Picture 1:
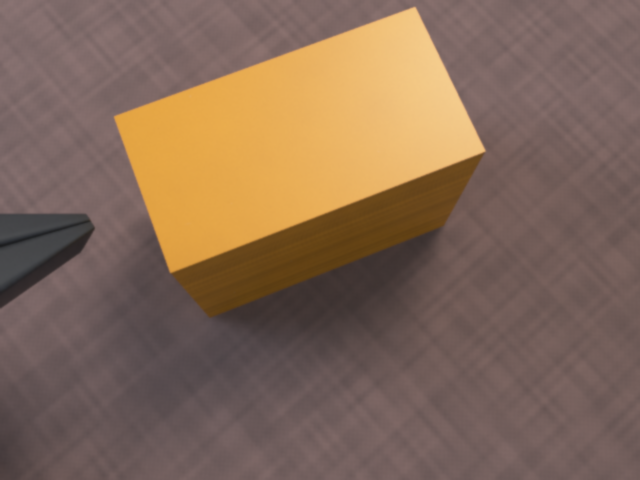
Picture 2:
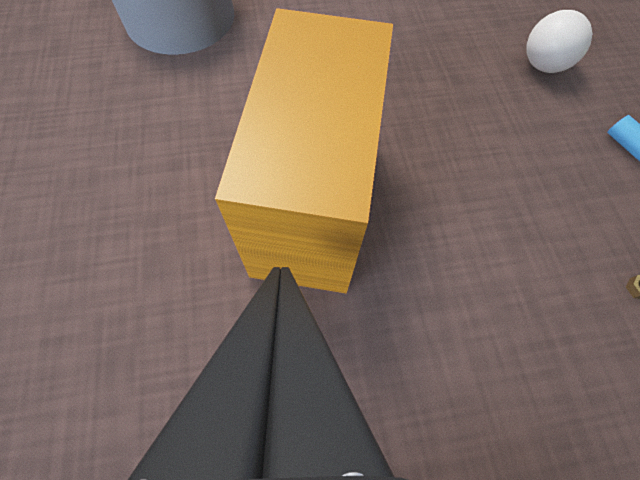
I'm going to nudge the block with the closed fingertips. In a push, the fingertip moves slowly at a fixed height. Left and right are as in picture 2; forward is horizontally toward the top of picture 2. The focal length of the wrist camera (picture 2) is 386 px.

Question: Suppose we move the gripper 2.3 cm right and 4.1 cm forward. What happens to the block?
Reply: It slides, and turns counterclockwise by about 10° (seen from above).

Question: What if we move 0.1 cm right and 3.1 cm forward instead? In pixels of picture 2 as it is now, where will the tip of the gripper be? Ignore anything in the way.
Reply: (286, 215)

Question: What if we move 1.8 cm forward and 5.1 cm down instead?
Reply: (289, 281)

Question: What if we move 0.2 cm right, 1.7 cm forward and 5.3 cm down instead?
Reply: (293, 284)

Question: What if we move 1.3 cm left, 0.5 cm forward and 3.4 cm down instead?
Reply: (259, 295)

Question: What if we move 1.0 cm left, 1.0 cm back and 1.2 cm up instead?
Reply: (251, 300)

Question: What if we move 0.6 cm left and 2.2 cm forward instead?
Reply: (270, 233)

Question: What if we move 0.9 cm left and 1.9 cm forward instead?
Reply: (261, 239)

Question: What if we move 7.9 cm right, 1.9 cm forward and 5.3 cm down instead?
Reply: (434, 281)
